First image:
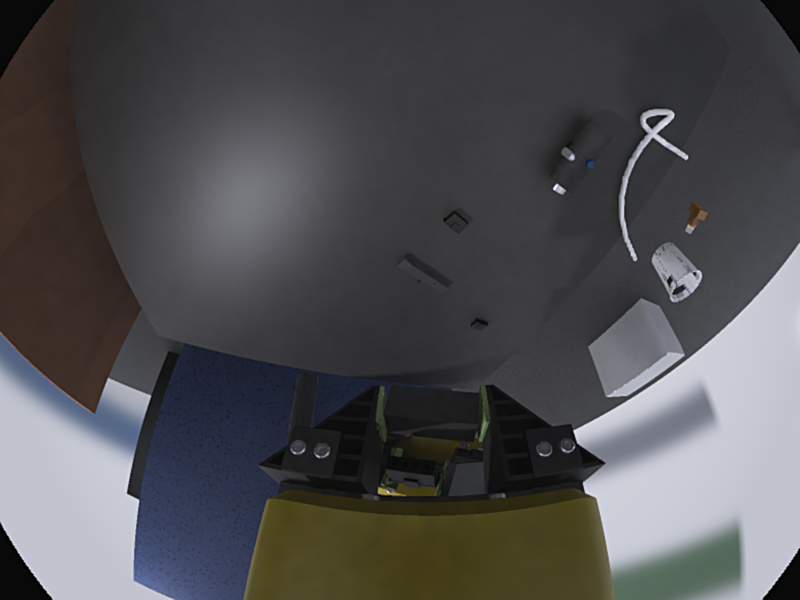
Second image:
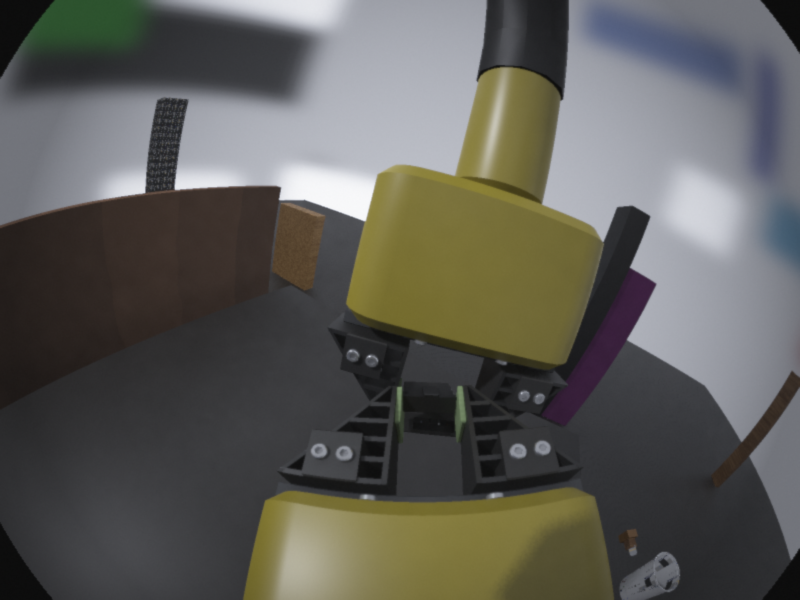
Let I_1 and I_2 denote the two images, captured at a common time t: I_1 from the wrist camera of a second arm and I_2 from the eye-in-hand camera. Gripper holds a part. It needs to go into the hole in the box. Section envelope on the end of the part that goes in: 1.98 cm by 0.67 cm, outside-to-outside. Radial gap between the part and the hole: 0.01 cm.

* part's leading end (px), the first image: (410, 465)
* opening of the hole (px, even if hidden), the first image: (434, 425)
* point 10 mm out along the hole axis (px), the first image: (433, 436)
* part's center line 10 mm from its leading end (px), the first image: (413, 474)
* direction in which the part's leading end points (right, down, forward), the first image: [-0.14, -0.84, -0.53]
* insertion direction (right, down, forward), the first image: [-0.04, -0.83, -0.56]
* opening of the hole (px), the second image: (434, 425)
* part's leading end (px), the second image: (426, 388)
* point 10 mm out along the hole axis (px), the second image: (435, 437)
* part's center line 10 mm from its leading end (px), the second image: (428, 399)
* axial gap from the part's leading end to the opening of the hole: 1.2 mm
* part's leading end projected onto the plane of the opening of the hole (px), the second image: (426, 387)
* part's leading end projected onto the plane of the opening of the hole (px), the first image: (410, 464)
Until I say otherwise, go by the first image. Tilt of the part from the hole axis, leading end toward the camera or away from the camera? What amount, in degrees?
away, 2°
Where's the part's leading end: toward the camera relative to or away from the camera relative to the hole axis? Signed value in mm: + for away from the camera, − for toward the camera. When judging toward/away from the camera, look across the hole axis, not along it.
-18.3
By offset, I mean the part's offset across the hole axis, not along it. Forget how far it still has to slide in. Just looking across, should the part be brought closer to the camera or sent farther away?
farther away
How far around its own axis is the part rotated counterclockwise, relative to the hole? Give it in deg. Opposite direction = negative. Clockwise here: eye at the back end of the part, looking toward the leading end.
2
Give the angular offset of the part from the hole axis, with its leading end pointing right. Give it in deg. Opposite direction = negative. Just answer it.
-6
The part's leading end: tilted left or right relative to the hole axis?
left
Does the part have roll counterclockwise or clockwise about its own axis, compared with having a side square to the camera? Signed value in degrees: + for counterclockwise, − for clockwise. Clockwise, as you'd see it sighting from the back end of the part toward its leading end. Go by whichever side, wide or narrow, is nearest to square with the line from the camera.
29
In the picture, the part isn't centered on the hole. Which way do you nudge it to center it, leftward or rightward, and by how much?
Rightward, 9.7 mm
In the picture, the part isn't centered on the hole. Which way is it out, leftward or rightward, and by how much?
Leftward, 9.7 mm
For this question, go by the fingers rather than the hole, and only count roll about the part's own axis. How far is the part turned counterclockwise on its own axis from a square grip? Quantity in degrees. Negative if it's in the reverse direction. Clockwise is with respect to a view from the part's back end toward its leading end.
-6
